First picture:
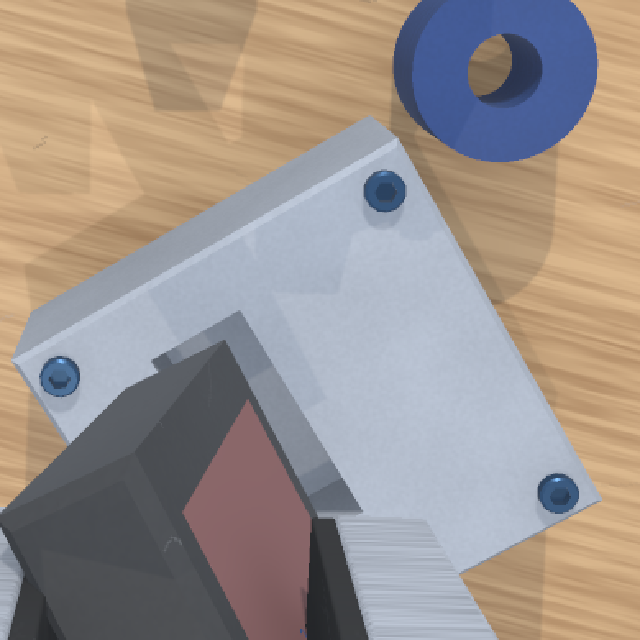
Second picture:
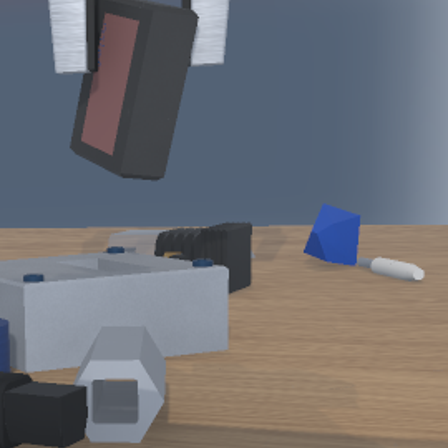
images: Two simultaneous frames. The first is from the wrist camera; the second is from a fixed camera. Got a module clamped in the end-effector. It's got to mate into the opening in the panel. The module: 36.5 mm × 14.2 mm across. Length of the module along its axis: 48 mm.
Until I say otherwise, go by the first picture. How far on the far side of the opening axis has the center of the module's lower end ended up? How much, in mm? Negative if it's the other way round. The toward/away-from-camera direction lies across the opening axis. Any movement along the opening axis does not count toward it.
-6.6
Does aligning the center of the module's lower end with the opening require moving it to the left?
no
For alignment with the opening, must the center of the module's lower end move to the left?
no
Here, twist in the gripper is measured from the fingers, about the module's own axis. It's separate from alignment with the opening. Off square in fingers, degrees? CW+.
-30°
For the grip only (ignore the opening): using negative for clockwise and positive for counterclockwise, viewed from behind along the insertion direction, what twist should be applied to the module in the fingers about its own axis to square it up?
-30°
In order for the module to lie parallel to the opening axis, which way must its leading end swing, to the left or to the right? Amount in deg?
11° left
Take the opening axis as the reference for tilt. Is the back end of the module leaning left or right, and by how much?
Left, 11°
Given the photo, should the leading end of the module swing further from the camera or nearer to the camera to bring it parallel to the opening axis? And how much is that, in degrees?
8° nearer
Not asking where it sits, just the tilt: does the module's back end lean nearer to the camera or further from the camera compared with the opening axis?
nearer
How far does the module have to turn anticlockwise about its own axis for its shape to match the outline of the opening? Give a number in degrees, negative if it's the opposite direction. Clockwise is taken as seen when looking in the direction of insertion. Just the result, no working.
2
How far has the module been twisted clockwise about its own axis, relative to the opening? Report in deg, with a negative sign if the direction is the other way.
2
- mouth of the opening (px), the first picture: (258, 437)
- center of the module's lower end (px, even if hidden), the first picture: (245, 491)
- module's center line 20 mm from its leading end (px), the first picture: (217, 554)
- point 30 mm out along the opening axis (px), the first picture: (275, 536)
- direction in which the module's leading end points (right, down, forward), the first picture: [0.22, -0.09, 0.97]
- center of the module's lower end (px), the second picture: (114, 166)
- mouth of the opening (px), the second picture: (103, 264)
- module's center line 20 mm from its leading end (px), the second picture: (127, 99)
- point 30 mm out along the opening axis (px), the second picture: (102, 166)
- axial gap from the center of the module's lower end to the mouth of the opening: 30.1 mm
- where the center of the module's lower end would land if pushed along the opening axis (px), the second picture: (115, 266)
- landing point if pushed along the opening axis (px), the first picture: (233, 399)
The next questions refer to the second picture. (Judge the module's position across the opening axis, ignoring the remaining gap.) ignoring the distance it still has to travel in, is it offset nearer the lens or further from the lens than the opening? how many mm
nearer the lens, 6.3 mm
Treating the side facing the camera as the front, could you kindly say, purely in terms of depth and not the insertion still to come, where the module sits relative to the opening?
In front of it
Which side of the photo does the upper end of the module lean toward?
The right.
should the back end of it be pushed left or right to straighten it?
left
